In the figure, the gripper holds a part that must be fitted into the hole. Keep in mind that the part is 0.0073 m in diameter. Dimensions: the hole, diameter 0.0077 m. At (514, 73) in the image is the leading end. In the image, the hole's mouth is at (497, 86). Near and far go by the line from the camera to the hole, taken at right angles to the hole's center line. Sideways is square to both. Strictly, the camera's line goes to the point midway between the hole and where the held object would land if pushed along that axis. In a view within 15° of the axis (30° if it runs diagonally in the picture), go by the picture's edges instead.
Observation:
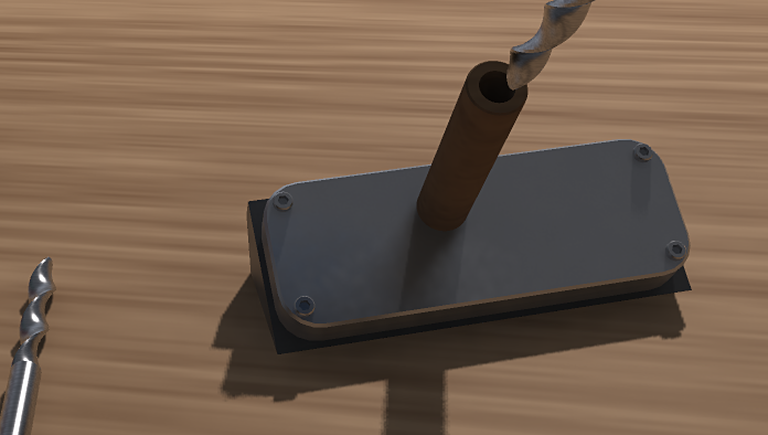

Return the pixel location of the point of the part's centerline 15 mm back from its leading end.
(541, 40)
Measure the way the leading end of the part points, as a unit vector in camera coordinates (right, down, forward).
[-0.16, 0.25, 0.96]
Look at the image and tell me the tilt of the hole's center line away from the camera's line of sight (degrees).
34
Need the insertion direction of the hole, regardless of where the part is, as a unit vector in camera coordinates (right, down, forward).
[-0.09, 0.38, 0.92]
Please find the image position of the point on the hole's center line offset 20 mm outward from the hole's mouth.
(522, 31)
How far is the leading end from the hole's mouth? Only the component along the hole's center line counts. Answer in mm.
8.7 mm
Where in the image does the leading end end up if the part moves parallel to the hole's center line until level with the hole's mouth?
(504, 96)
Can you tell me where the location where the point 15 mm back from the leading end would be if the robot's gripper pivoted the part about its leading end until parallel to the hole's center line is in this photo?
(535, 29)
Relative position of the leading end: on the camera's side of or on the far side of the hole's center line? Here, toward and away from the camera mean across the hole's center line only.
camera's side
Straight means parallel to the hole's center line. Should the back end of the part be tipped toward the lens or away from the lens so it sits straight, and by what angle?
Away from the lens, 6°
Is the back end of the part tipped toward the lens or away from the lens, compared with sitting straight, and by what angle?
Toward the lens, 6°
